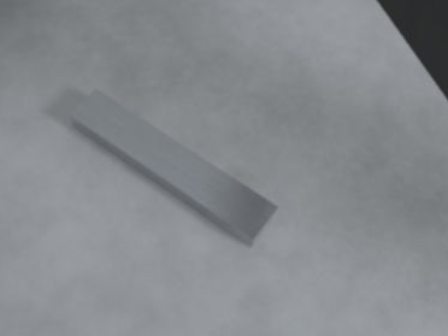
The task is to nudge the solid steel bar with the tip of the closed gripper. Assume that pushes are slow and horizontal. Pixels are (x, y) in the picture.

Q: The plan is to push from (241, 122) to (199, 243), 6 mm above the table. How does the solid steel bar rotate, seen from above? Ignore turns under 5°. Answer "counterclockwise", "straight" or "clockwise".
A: clockwise

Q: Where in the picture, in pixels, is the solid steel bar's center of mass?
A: (169, 164)
